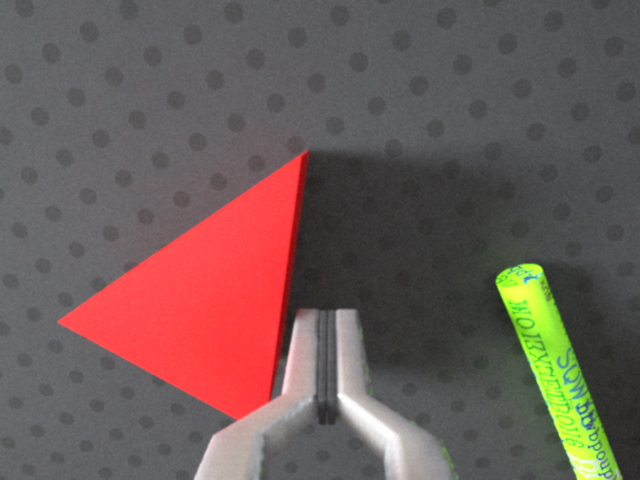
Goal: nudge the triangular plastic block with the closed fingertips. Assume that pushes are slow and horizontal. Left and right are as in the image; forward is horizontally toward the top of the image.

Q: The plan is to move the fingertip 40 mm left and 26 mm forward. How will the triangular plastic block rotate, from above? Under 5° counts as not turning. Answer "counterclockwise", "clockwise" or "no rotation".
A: counterclockwise

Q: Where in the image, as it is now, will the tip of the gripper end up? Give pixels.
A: [192, 241]

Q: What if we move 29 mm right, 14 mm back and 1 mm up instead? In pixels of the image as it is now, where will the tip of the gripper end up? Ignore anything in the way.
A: [419, 364]

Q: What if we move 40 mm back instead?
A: [327, 432]
